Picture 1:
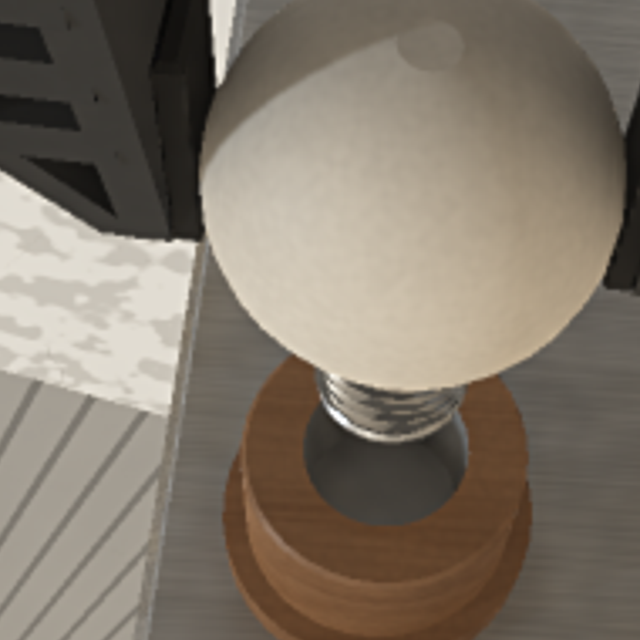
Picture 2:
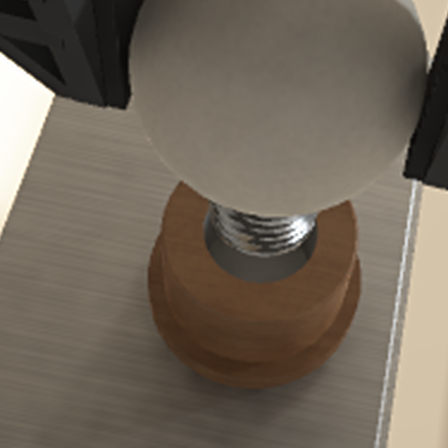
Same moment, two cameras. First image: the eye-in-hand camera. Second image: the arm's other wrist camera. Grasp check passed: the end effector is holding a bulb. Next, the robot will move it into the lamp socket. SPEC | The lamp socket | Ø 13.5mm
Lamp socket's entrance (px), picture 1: (386,447)
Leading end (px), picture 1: (391,375)
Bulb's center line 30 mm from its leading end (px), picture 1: (418,150)
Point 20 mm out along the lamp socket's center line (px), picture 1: (400,331)
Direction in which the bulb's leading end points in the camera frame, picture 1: [-0.11, 0.52, 0.84]
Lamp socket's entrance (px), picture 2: (261,229)
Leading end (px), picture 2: (263,209)
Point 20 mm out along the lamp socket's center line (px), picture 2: (271,143)
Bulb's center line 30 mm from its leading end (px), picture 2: (282,48)
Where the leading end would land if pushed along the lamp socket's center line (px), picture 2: (258,245)
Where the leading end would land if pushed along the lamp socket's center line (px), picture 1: (386,424)
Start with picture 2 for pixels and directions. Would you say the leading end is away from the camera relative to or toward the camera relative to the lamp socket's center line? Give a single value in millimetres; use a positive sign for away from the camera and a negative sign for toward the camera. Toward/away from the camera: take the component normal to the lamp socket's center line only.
-2.0
